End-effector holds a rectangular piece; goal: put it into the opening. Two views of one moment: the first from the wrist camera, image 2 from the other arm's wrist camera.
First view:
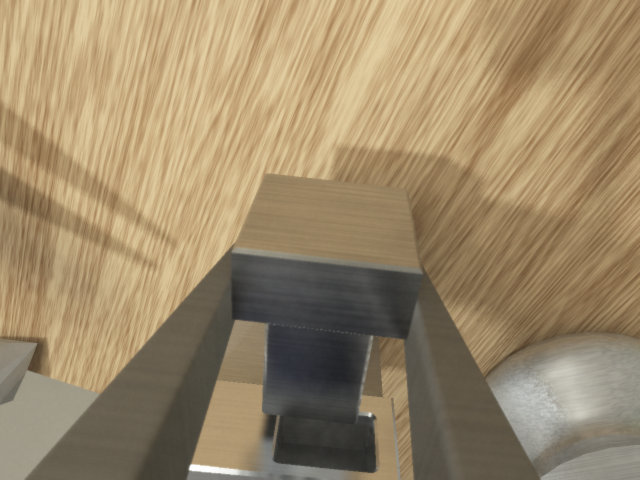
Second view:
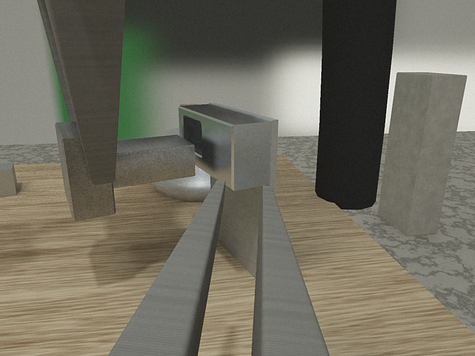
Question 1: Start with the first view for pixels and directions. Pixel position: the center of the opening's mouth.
(326, 436)

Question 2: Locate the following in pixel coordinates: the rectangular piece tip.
(311, 395)

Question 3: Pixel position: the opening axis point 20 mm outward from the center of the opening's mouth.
(331, 400)

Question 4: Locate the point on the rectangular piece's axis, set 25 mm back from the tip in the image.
(317, 347)

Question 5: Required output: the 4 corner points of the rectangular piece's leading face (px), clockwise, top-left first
(271, 368), (357, 378), (357, 425), (261, 413)

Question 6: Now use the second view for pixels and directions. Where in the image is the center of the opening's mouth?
(191, 135)

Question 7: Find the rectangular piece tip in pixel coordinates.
(185, 154)

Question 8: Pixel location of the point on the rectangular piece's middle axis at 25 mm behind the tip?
(150, 158)

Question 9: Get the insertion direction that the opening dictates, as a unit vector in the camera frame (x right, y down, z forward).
[0.88, -0.15, 0.45]

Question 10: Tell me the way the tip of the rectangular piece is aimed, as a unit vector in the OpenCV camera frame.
[0.88, -0.15, 0.45]

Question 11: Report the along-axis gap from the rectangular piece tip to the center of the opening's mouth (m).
0.008

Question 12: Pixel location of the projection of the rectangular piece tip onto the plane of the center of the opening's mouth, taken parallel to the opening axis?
(195, 153)

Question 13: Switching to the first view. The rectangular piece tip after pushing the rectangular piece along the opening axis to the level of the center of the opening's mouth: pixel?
(310, 408)

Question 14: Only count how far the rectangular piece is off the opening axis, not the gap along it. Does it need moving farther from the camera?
No.

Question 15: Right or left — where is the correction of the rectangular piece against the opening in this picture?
Right
